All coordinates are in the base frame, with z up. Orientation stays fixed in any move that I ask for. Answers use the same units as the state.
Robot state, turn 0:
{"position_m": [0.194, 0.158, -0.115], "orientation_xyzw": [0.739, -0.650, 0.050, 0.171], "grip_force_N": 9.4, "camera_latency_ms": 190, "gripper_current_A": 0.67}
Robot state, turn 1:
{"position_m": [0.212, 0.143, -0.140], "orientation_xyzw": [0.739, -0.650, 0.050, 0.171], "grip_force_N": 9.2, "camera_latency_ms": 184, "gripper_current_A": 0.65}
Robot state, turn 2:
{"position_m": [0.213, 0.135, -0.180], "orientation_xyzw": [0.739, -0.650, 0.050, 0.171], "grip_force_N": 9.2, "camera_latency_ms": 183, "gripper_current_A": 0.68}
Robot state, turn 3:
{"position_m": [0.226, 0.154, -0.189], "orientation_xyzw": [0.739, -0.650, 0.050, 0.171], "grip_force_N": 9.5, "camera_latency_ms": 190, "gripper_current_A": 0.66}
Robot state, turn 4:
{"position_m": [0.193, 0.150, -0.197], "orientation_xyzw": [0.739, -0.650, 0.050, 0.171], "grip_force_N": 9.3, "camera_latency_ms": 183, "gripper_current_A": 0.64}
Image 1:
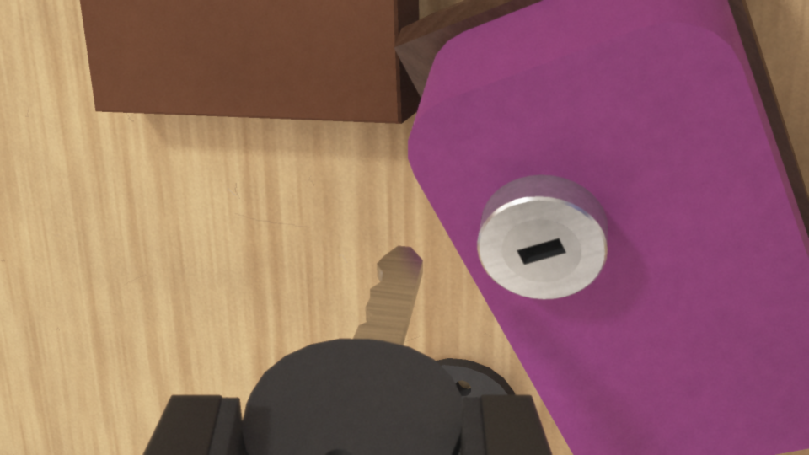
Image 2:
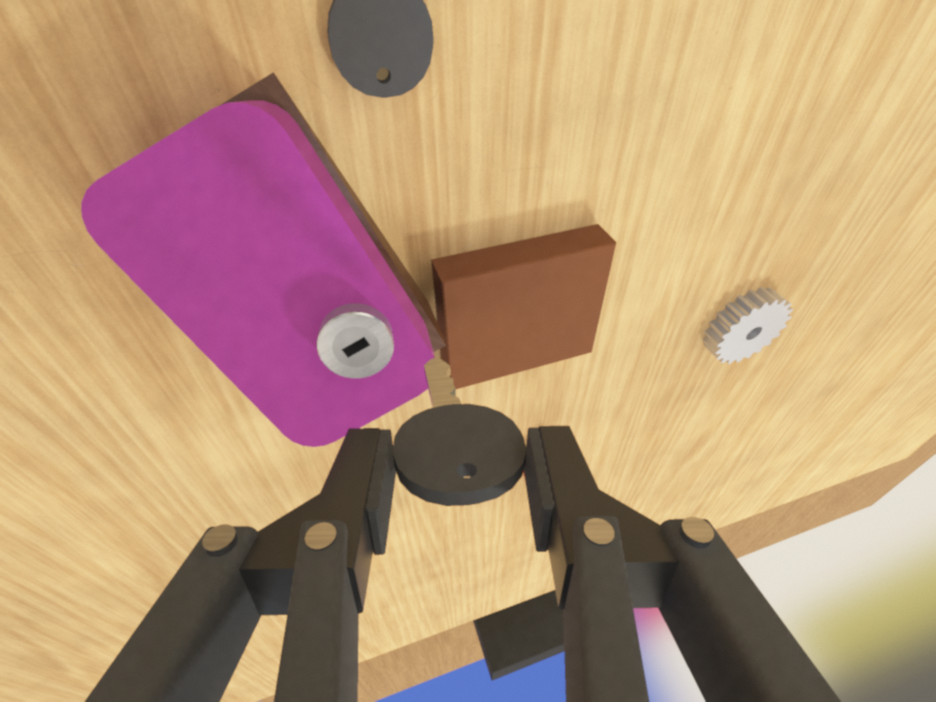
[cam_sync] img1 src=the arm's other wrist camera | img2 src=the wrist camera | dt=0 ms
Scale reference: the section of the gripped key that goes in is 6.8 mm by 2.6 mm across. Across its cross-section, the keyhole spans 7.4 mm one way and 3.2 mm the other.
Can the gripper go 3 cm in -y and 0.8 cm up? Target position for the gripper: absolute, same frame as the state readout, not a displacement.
[0.193, 0.120, -0.189]

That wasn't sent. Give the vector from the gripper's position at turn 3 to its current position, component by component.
[-0.033, -0.004, -0.008]
